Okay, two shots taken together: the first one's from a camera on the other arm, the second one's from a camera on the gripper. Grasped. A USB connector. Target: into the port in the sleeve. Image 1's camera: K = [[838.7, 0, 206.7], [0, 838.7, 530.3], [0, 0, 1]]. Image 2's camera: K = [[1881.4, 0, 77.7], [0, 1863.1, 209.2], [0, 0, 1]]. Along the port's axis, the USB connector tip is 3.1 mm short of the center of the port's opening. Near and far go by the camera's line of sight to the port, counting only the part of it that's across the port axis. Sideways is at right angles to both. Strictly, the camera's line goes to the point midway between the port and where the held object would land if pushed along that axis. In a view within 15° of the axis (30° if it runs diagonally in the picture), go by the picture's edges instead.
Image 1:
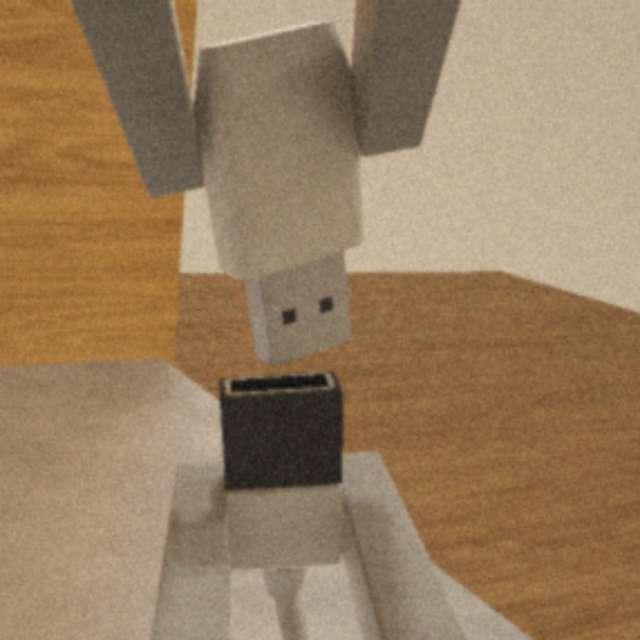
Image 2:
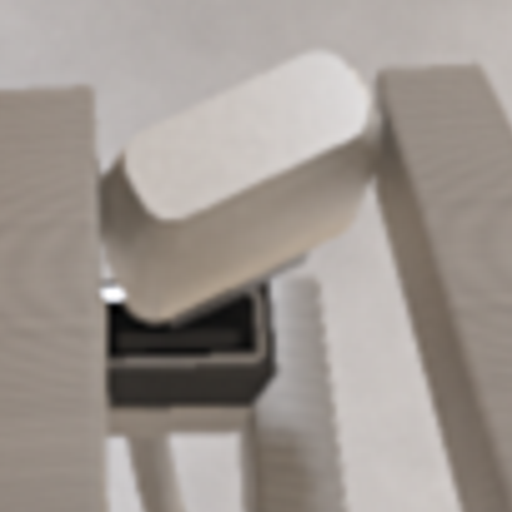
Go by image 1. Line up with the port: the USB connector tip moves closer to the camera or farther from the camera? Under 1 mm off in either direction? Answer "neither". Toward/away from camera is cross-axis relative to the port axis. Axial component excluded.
closer
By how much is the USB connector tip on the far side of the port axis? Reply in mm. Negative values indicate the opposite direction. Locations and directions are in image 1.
4.0
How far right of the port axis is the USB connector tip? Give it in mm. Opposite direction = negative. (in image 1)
3.4
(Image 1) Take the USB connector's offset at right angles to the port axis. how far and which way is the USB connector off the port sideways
3.4 mm right
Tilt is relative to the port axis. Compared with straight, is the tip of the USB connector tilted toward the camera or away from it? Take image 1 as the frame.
The tip is tilted 3° away from the camera.
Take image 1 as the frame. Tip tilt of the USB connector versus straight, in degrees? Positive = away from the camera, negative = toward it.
+3°
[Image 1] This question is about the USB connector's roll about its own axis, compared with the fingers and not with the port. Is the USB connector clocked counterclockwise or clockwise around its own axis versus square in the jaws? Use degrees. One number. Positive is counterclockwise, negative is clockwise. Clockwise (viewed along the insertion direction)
23
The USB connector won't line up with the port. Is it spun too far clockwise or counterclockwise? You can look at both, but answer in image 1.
It's spun 23° too far counterclockwise.
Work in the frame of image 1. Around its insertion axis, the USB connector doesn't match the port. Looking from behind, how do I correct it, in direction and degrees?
Clockwise by 23°
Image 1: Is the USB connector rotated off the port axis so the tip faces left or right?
right
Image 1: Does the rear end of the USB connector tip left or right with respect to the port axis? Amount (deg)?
6 deg left
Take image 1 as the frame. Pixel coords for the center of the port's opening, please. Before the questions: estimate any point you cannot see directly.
(278, 383)
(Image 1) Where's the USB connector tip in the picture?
(304, 349)
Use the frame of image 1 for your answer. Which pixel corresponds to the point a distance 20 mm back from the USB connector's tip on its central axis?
(285, 188)
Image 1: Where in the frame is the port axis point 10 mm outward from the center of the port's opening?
(276, 306)
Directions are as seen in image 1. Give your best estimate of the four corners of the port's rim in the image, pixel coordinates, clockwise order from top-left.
(229, 380), (325, 373), (330, 387), (230, 393)
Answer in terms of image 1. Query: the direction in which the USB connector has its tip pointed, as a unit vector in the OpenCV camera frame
[0.17, 0.83, 0.53]
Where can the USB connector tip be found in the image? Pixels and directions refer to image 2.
(226, 270)
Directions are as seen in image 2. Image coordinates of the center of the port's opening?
(178, 326)
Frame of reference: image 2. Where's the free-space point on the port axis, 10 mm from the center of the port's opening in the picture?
(193, 293)
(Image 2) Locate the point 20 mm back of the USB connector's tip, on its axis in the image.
(236, 204)
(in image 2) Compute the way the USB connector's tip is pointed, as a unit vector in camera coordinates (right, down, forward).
[0.04, 0.26, 0.96]
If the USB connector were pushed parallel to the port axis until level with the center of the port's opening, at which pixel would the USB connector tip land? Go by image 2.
(221, 281)
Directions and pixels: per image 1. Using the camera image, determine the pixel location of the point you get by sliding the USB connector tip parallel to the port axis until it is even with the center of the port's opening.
(304, 372)
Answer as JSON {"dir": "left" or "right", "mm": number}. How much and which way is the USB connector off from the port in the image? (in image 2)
{"dir": "right", "mm": 1.5}
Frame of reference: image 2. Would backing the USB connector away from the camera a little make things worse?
Yes
